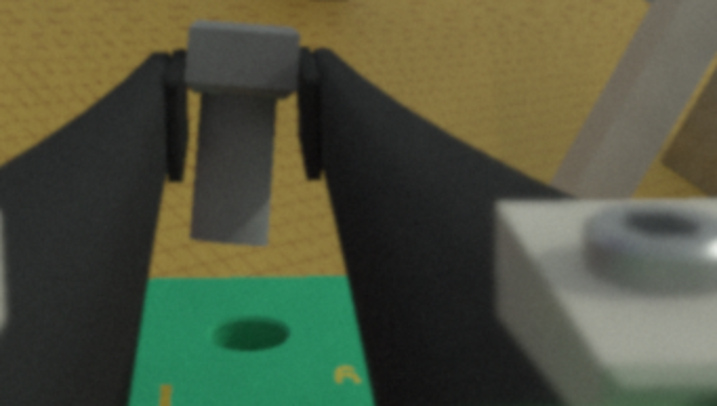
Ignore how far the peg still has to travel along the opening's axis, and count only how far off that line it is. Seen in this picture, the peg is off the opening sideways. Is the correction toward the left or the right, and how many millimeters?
Toward the right, 2 mm
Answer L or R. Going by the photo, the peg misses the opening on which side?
L
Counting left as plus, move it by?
-2 mm
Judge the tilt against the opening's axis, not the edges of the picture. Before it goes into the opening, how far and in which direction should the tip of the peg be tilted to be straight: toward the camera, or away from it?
27° away from the camera
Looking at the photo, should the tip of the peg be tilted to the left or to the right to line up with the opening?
To the right.
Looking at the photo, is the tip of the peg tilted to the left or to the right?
To the left.
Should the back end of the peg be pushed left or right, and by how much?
Left, 6°
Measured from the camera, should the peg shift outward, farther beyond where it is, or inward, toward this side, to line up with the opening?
Outward
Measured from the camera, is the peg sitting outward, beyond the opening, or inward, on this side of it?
Inward
